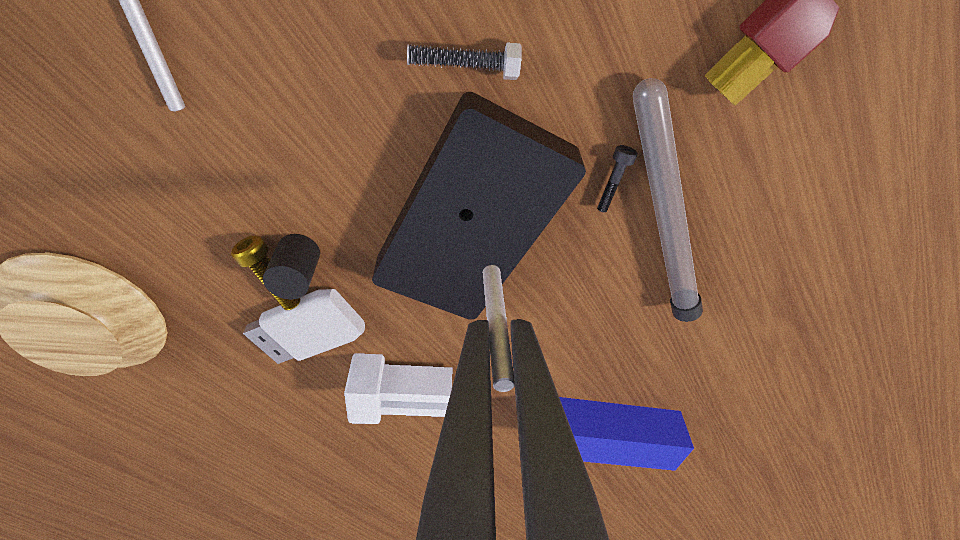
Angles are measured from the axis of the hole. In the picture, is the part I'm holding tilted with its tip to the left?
Yes
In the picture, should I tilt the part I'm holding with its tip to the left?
No
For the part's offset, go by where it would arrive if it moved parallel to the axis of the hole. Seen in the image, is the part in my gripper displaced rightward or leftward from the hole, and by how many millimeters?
Rightward, 8 mm
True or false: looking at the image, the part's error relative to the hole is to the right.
True
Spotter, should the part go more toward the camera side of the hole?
No
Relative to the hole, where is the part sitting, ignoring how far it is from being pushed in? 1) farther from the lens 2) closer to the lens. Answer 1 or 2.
2
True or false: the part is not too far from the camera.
True
